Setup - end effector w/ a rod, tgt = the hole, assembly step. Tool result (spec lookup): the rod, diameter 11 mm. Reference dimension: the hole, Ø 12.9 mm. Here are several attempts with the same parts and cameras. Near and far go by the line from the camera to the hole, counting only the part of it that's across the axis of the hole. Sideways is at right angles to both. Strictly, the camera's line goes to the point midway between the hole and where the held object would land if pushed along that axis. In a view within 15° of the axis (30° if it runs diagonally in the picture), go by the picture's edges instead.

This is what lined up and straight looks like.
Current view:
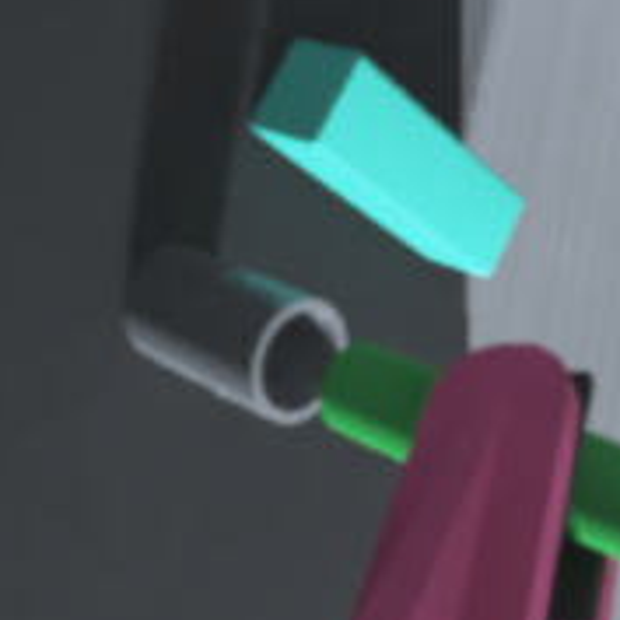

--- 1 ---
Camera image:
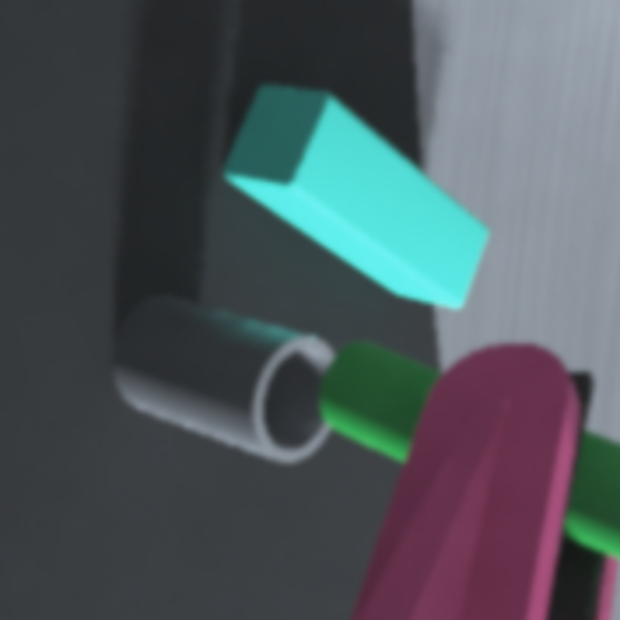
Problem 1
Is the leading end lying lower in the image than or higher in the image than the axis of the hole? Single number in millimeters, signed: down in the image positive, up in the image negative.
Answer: -4
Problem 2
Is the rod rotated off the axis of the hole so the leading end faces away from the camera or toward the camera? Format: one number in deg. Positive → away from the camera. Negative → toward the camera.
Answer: 2
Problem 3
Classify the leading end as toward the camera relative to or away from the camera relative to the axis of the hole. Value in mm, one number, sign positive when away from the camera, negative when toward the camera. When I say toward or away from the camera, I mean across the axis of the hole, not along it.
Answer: -2

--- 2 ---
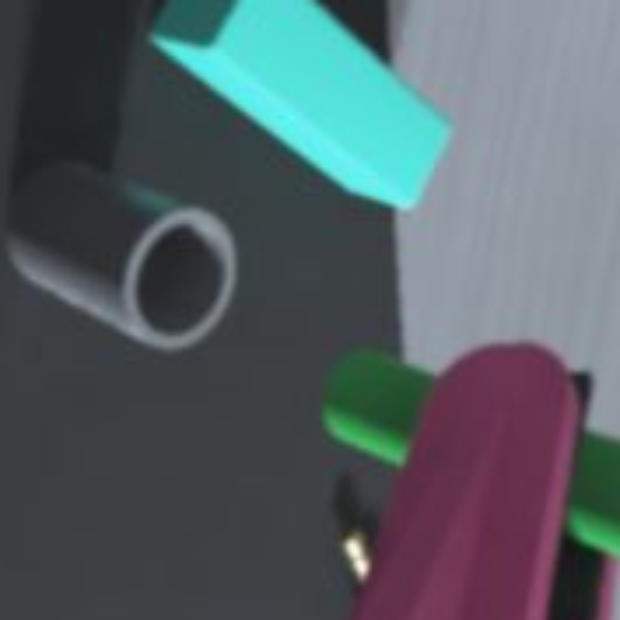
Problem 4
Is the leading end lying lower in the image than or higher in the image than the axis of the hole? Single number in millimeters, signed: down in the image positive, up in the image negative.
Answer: 4
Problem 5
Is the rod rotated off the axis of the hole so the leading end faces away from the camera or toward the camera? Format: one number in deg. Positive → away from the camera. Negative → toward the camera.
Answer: 3
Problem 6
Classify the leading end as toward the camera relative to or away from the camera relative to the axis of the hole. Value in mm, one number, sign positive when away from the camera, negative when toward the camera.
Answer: 22

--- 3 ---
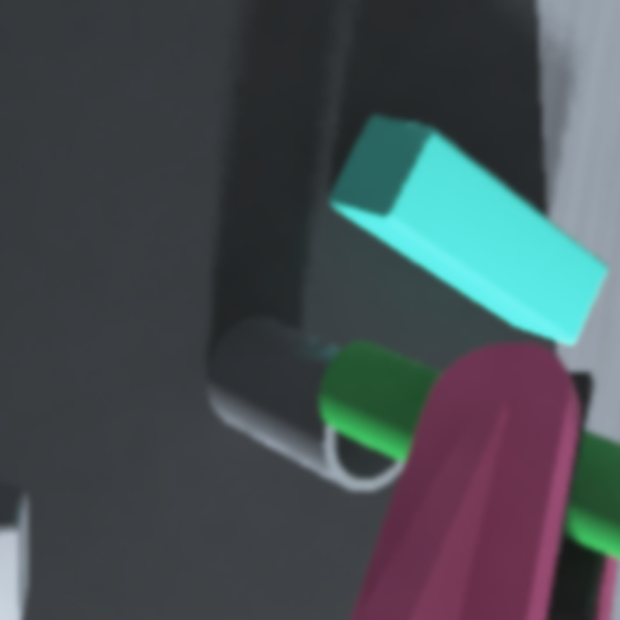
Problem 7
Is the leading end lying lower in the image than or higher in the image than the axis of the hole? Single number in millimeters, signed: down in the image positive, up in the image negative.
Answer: -4
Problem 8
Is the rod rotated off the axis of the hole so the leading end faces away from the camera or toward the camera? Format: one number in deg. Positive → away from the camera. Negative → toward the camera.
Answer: -7
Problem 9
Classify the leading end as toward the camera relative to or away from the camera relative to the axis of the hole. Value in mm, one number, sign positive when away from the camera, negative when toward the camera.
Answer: -10

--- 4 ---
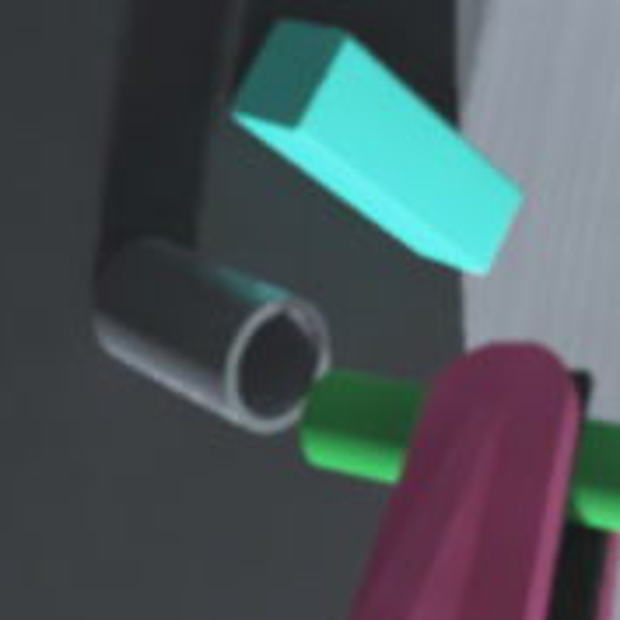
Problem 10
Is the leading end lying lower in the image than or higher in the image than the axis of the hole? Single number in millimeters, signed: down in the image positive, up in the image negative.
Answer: 3
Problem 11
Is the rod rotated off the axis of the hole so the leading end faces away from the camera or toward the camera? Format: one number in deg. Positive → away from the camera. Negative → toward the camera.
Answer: -11
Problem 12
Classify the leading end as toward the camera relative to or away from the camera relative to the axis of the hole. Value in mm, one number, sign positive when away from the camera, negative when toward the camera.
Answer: 5

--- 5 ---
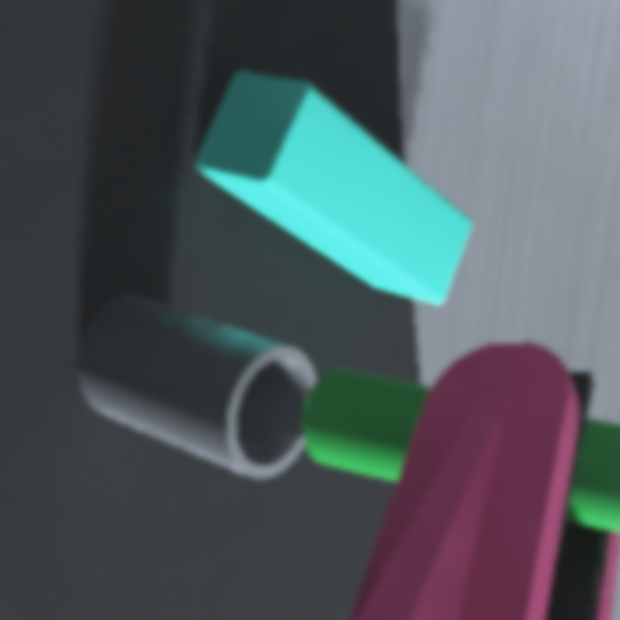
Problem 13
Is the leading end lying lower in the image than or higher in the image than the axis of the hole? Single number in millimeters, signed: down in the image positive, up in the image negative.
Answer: -2
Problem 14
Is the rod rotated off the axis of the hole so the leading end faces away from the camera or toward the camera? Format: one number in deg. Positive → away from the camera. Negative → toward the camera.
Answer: -5
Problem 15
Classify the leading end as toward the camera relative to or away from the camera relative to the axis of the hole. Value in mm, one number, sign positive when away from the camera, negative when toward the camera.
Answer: 1

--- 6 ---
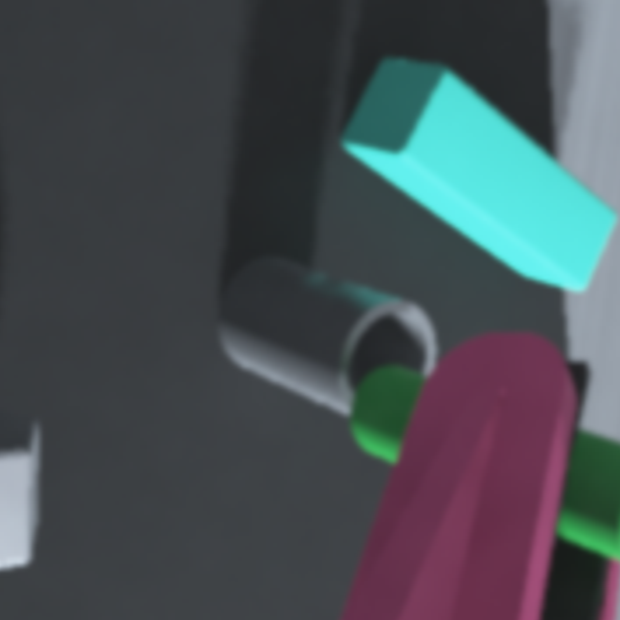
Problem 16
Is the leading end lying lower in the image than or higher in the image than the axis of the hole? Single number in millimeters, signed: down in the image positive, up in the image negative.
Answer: 5
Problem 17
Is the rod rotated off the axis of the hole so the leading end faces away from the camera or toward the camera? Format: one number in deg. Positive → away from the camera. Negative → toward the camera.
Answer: 9
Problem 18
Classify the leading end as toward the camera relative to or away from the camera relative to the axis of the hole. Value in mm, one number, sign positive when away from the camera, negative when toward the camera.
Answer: 0

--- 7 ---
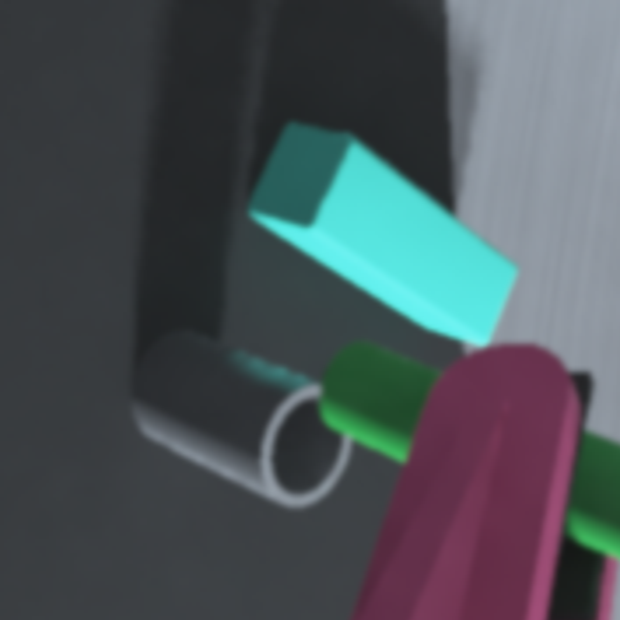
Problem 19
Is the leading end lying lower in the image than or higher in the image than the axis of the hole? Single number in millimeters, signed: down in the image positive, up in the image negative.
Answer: -9
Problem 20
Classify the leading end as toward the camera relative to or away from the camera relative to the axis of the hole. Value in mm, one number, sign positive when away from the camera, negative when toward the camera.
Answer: -6
